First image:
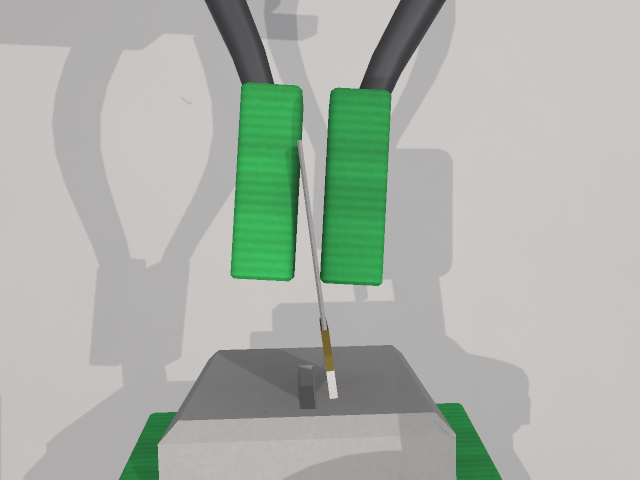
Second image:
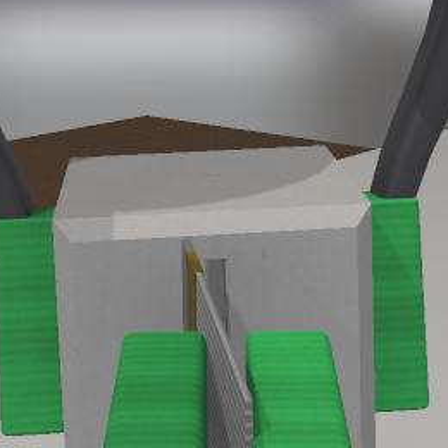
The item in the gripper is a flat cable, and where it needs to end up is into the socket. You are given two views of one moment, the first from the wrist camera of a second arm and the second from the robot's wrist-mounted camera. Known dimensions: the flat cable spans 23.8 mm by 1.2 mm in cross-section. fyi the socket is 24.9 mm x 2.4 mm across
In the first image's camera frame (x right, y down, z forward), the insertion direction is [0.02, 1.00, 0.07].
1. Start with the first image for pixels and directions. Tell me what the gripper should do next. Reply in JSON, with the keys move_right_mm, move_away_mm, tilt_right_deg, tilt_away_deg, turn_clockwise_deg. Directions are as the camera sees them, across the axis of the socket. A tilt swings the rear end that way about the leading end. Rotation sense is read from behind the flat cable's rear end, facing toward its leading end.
{"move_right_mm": -4.2, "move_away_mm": 4.6, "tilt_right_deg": 6, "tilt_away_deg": -6, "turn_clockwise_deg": -1}
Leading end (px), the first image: (331, 383)
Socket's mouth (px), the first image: (306, 384)
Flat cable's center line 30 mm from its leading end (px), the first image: (307, 203)
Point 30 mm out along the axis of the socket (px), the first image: (302, 210)
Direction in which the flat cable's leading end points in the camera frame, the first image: [0.13, 0.99, -0.04]
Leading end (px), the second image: (187, 323)
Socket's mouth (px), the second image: (219, 352)
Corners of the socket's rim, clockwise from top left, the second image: (207, 261), (225, 260), (231, 440), (214, 441)
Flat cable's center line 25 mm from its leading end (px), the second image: (223, 432)
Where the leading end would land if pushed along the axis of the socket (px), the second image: (187, 319)
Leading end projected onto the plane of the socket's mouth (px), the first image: (331, 392)
